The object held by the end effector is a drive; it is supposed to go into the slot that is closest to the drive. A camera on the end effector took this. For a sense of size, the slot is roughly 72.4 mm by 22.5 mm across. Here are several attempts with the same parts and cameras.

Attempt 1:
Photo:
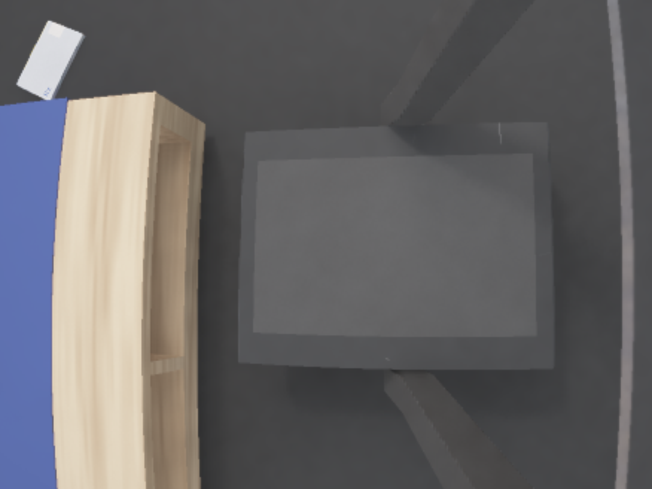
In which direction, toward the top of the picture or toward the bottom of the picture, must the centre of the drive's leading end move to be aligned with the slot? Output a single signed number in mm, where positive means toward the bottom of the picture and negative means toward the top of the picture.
-0.9
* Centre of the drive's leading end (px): [250, 248]
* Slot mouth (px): [170, 244]
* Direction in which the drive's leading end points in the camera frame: [-0.99, 0.02, 0.13]

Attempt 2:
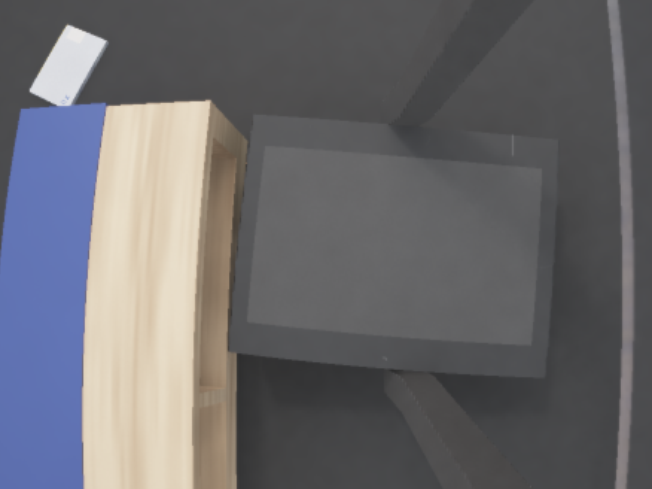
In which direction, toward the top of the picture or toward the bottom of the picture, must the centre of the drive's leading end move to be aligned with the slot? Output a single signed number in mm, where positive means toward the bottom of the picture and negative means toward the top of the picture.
+9.7
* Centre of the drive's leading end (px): [245, 234]
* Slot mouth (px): [217, 266]
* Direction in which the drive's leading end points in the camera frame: [-1.00, -0.08, -0.01]

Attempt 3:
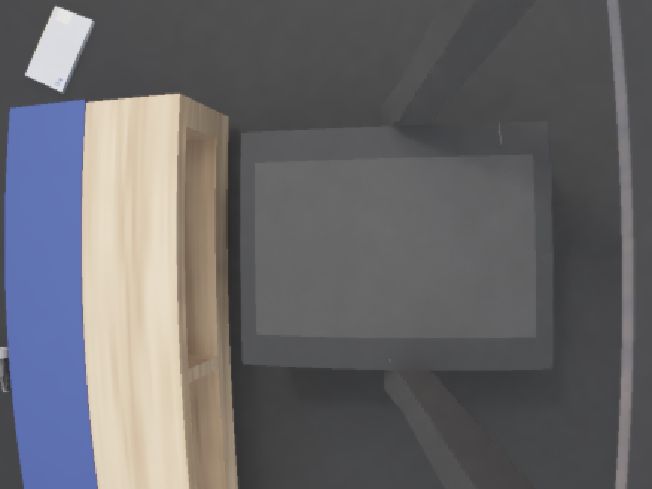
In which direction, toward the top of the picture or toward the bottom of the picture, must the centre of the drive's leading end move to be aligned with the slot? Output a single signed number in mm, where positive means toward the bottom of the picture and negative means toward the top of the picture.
0.0
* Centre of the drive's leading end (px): [249, 248]
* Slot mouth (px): [200, 248]
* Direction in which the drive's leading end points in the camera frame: [-0.99, 0.02, 0.12]

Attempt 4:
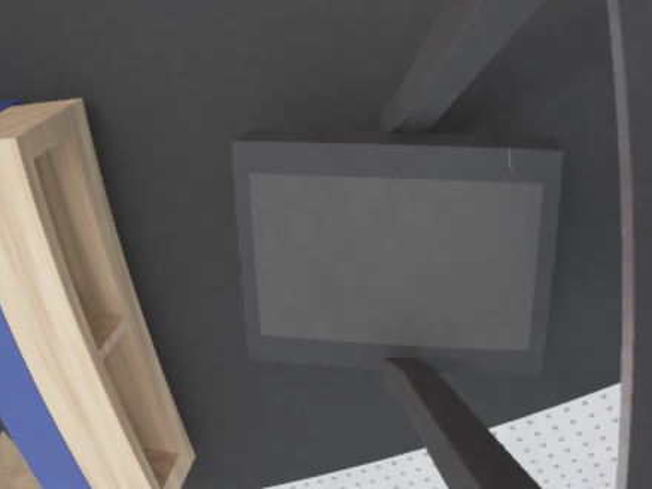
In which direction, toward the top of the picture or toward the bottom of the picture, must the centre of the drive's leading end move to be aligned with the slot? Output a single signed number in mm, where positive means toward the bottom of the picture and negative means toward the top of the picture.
+0.7
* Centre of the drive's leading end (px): [248, 246]
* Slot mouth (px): [82, 246]
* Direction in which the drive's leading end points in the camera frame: [-1.00, -0.04, 0.09]

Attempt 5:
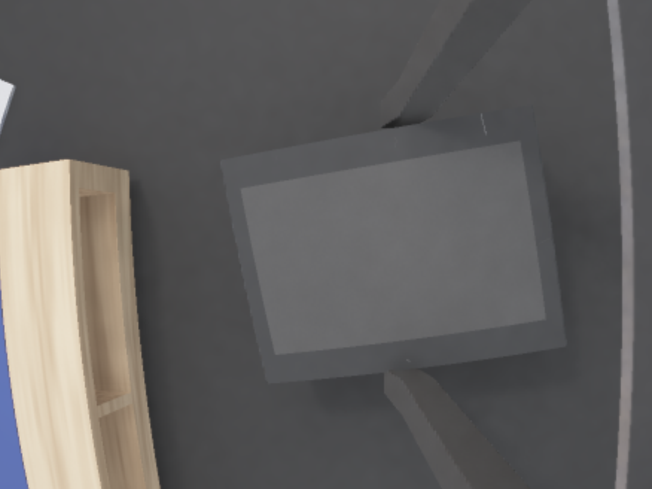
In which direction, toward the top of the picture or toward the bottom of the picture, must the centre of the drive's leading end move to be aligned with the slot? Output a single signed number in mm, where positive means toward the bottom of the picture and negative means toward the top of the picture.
+6.6
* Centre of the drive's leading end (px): [251, 269]
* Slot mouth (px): [103, 295]
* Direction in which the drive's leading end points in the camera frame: [-0.98, 0.16, 0.12]
